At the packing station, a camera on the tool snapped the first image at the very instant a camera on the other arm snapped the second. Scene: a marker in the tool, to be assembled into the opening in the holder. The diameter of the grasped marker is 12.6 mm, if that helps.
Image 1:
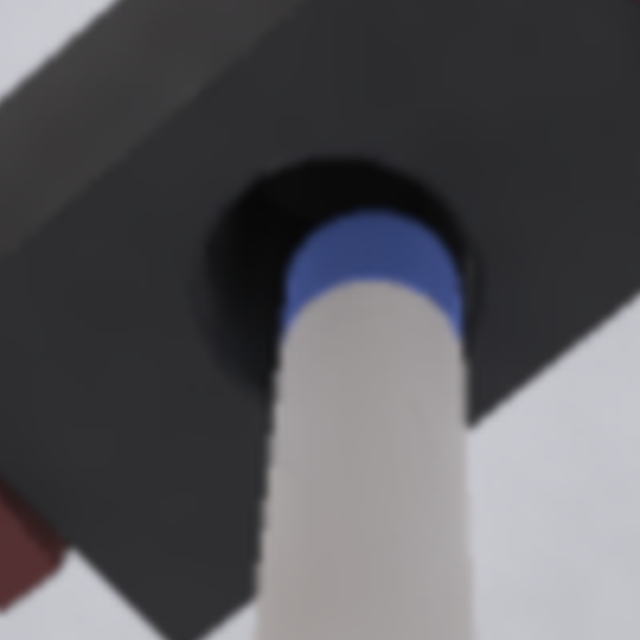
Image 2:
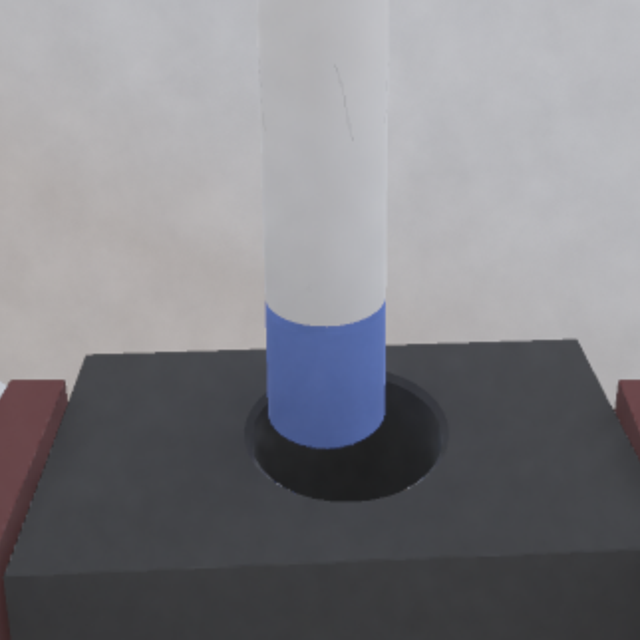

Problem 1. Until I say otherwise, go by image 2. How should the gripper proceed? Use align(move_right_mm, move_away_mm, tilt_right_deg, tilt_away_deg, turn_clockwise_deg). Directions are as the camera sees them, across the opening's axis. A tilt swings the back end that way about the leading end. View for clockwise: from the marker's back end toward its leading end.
align(2.1, -1.6, 0, 0, 0)
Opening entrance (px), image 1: (337, 289)
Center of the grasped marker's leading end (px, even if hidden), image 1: (373, 289)
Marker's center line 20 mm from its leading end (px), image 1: (371, 394)
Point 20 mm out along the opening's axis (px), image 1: (331, 394)
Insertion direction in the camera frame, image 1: [-0.01, -0.37, 0.93]
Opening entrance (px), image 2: (346, 427)
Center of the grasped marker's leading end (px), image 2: (326, 416)
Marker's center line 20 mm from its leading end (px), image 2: (325, 248)
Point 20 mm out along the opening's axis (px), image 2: (346, 257)
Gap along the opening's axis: 0.2 mm
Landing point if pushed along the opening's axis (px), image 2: (326, 417)
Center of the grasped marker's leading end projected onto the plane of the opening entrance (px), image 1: (373, 288)

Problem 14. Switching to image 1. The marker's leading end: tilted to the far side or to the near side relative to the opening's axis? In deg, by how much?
0°
